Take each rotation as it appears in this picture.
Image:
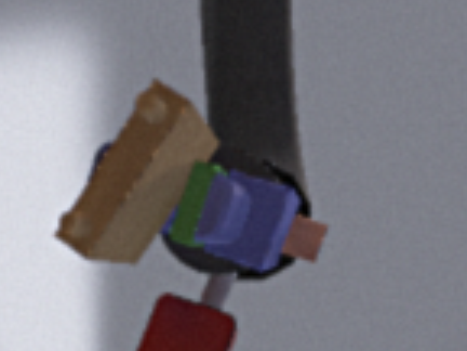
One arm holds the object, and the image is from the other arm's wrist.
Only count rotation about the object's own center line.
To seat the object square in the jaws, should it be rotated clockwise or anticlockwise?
anticlockwise
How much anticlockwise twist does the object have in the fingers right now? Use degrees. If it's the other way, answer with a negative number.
-15
